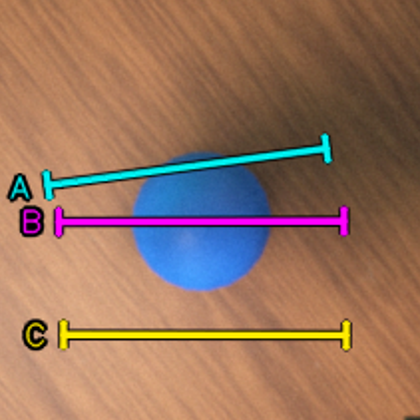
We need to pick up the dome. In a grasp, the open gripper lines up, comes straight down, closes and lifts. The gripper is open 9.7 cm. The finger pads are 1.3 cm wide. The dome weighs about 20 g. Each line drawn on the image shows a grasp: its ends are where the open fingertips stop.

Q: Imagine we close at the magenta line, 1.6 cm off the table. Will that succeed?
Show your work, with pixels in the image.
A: Open fingertips: (58, 222) and (343, 221)
Way in: clear.
The fingers overlap it by 0.9 cm from their tips.
They meet a corner or a slope.
That's too steep for friction to hold.
Answer: No.
